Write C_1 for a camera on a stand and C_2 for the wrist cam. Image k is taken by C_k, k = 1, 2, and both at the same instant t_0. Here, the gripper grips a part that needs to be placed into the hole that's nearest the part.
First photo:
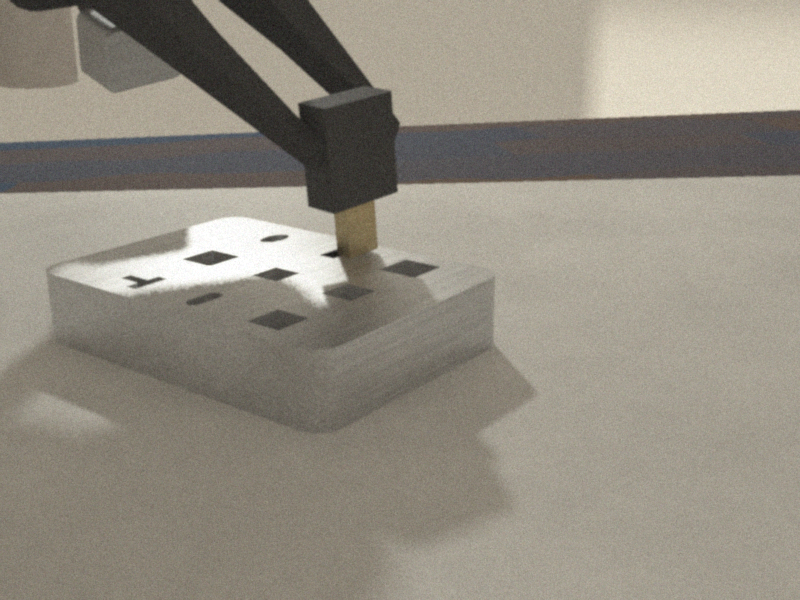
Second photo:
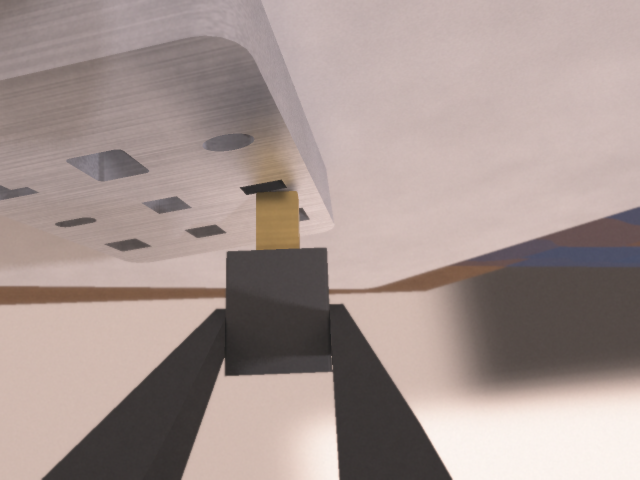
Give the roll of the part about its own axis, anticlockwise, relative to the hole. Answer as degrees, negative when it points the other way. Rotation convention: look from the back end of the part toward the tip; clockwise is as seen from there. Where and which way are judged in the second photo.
-8
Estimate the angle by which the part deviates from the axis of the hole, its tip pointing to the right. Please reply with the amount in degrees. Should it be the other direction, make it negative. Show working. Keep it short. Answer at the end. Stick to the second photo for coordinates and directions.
Tip at [277, 195]
30 mm back along its center line: [279, 300]
If it were straight, that would be at [289, 298]
The difference has a component of 10.1 px to the left
At about 3.73 px/mm, that's 10.1 / 3.73 = 2.7 mm
Its back end leans asin(2.7 / 30) = 5° that way, so its tip points to the right
So: +5
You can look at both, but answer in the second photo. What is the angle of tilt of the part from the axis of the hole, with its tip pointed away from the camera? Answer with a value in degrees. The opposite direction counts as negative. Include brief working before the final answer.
If it were straight, the part would be seen about 69° from end-on
It's seen about 70° from end-on
Its back end leans 70 - 69 = 1° further from the camera, so its tip points nearer to the camera
So: -1
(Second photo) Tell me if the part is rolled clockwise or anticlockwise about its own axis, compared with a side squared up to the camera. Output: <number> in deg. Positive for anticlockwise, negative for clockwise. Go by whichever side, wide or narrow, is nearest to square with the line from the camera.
+5
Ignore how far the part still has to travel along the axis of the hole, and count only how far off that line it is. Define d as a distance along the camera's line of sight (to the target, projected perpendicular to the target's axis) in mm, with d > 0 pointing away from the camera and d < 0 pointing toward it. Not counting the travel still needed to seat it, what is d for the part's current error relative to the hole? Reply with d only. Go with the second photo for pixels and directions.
5.0
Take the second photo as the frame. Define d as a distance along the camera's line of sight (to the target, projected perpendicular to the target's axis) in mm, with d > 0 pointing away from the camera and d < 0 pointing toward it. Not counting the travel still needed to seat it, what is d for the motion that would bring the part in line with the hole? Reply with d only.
-5.0
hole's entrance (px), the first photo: [338, 252]
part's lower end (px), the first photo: [357, 251]
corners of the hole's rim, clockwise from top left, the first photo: [318, 255], [343, 246], [358, 250], [333, 258]
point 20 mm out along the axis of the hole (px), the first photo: [337, 190]
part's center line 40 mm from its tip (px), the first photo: [347, 126]
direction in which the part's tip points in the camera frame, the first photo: [0.06, 0.92, 0.40]
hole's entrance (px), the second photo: [263, 187]
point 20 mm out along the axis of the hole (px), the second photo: [270, 257]
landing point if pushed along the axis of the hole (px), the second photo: [277, 192]
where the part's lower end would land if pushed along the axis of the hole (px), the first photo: [357, 253]
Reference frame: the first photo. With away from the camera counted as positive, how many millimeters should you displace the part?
1.8 mm
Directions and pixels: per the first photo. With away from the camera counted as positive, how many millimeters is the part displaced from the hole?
-1.8 mm
